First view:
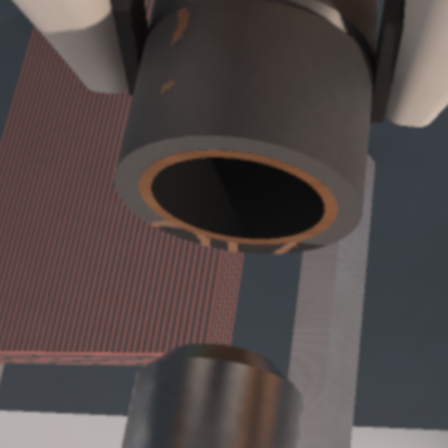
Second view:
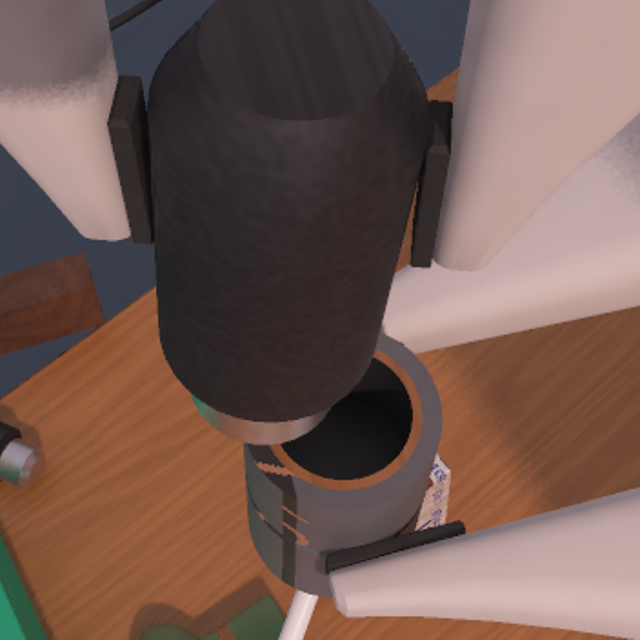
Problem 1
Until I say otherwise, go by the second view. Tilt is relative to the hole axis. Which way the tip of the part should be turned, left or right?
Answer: It should be turned to the right.

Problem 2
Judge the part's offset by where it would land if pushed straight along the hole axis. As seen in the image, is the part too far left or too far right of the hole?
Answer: Too far left

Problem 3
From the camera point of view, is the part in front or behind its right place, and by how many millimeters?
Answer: In front, 3.0 mm

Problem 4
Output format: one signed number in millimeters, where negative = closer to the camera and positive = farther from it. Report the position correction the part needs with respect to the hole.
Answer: 3.0
